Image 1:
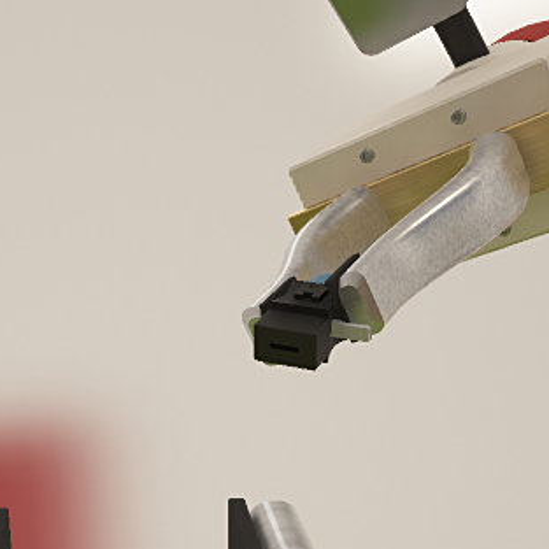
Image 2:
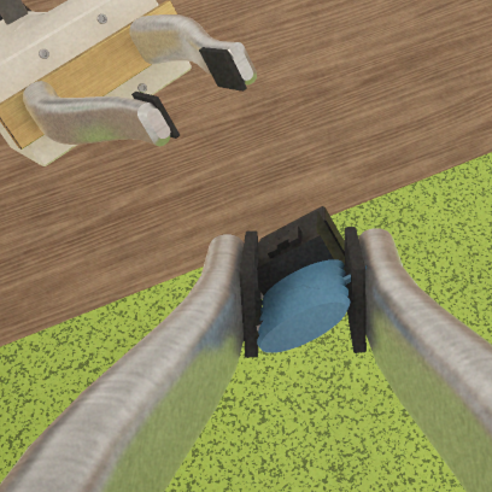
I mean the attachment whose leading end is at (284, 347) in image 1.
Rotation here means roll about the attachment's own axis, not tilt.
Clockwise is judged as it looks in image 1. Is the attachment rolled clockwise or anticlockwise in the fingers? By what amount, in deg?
26.9° clockwise

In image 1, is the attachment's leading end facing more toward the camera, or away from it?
toward

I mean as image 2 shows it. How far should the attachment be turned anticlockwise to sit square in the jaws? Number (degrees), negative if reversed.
-26.9
